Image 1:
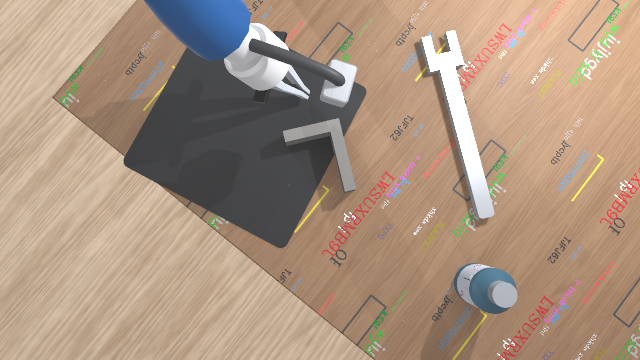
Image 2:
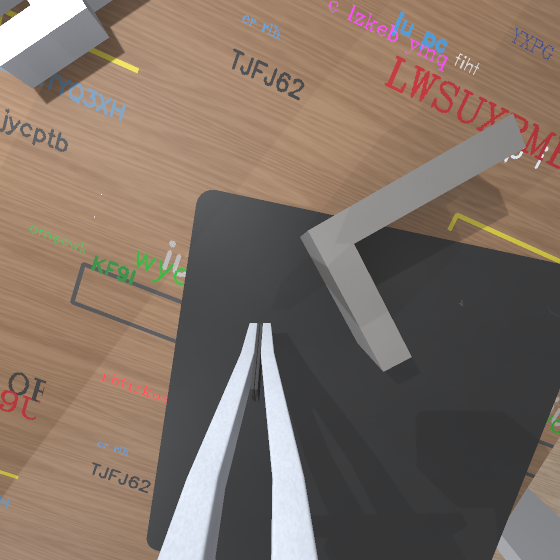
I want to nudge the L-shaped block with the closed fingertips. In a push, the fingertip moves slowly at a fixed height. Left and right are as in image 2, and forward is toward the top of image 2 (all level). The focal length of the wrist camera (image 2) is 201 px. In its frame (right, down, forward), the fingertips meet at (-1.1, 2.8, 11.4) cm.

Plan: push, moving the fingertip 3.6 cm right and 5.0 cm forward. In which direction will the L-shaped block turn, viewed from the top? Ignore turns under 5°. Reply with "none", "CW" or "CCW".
CW
